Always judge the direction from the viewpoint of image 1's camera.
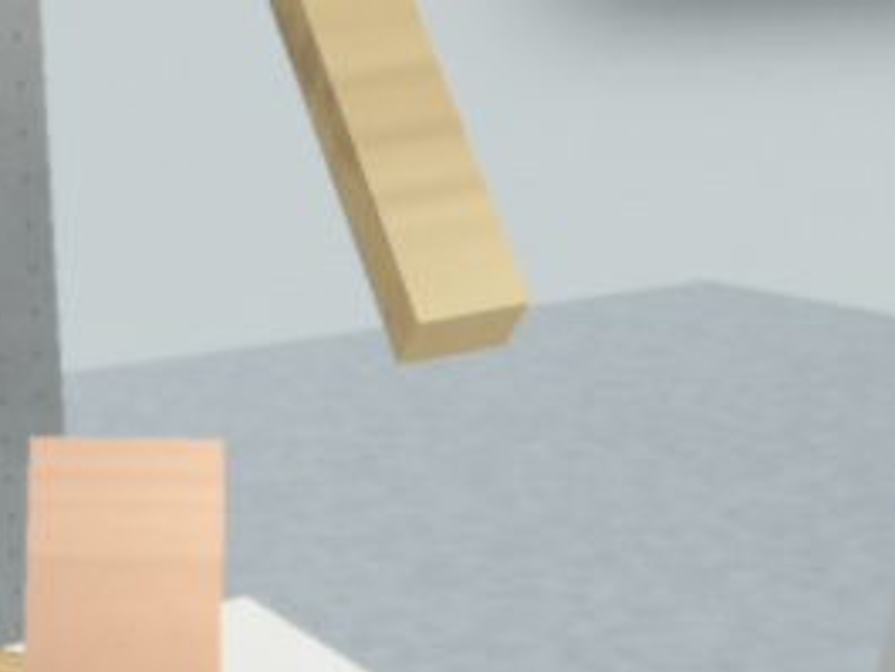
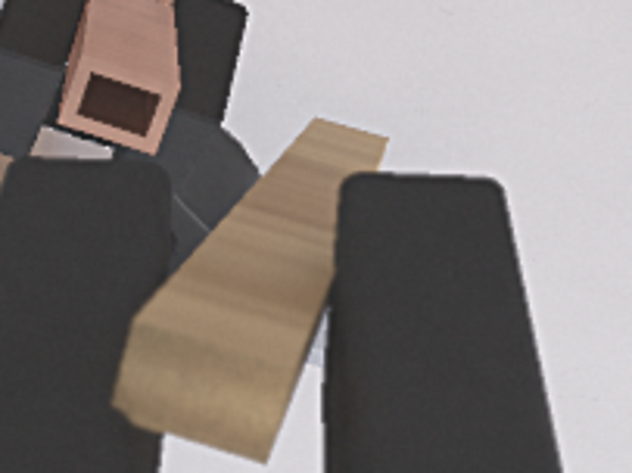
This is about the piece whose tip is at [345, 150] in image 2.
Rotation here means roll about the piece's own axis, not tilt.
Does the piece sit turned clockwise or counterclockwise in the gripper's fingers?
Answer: Counterclockwise

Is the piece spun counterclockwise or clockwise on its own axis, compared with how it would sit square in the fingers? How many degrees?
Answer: Counterclockwise, 12°

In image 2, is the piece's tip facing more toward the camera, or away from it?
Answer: Away
